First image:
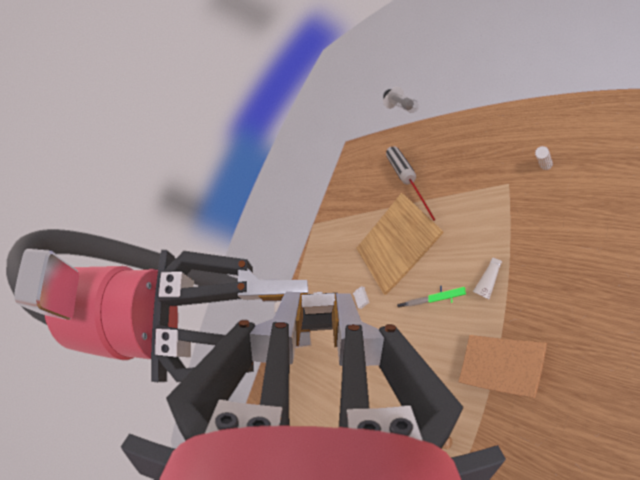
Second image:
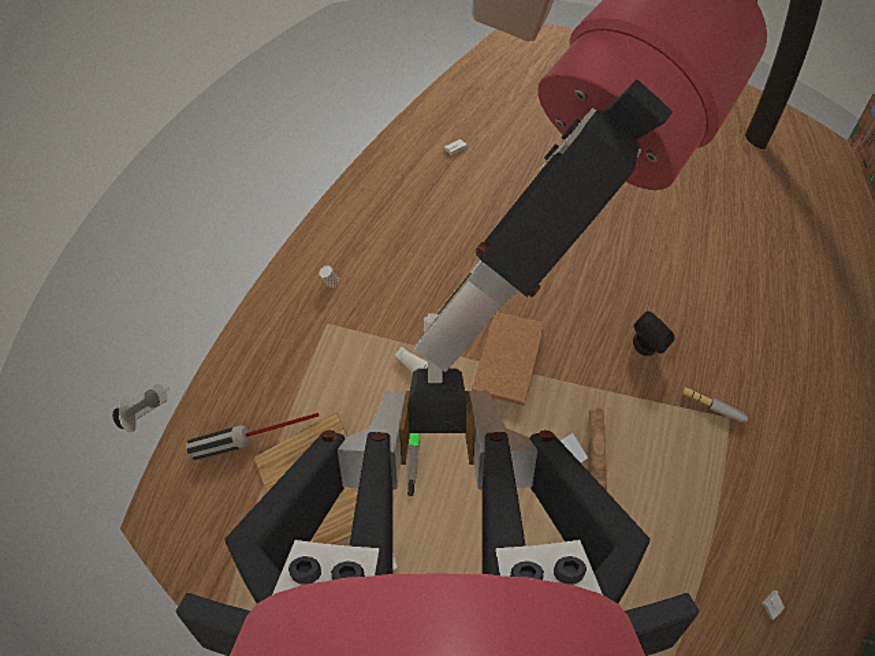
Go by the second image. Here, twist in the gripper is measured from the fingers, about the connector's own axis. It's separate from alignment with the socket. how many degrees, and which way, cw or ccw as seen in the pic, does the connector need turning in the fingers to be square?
5° cw
